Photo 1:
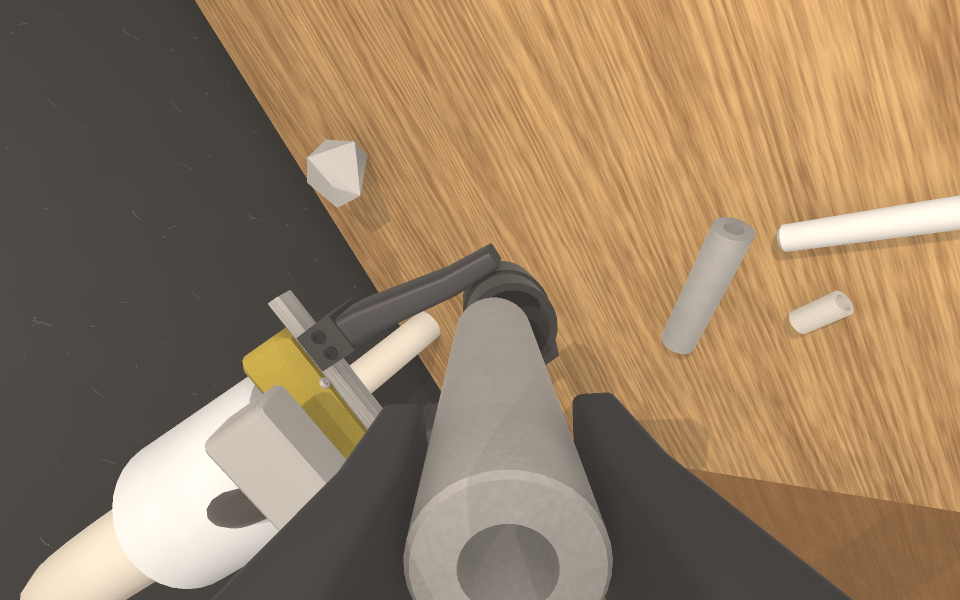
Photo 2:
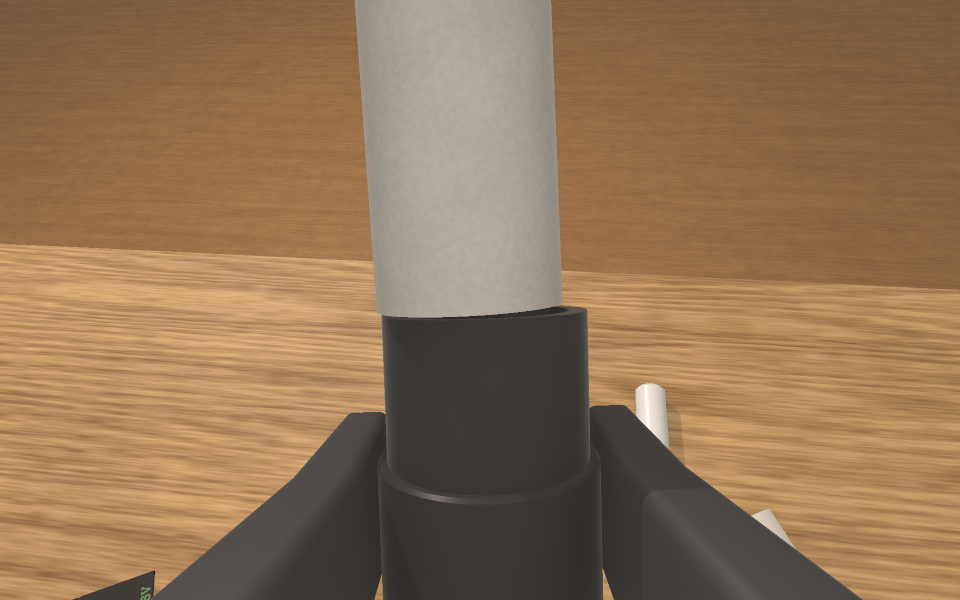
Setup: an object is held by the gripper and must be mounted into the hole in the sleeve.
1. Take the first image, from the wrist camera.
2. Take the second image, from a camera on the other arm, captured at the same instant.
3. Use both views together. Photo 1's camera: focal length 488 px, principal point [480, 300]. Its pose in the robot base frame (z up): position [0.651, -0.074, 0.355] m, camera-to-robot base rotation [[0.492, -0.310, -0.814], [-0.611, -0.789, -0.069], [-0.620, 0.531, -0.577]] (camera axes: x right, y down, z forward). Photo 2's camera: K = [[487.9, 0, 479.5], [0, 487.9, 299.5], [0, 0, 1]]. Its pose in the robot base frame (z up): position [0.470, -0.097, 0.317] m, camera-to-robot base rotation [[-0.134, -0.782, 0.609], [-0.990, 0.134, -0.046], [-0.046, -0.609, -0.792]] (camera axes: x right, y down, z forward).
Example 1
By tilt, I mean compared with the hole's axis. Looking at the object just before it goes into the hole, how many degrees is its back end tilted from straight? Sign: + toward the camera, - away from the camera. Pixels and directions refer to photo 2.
+2°

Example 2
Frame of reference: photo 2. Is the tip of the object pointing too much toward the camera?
No

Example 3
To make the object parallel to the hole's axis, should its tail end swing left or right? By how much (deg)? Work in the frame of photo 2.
Right, 1°

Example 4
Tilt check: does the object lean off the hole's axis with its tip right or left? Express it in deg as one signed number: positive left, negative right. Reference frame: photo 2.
-1

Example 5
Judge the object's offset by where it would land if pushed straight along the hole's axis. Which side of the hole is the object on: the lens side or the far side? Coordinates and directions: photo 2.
the lens side

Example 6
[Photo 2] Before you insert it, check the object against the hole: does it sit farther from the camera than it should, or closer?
Closer
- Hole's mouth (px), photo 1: [512, 327]
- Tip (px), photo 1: [493, 334]
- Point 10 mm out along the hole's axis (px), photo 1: [515, 335]
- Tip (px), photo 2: [469, 305]
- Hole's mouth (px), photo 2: [484, 311]
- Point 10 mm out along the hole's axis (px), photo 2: [482, 247]
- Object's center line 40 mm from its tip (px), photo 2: [454, 14]
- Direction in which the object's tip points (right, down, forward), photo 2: [0.05, 1.00, 0.08]
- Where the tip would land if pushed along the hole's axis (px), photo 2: [470, 314]
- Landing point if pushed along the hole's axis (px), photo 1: [493, 333]

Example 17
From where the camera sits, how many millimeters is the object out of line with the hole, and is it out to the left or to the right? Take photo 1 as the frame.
7 mm, to the left
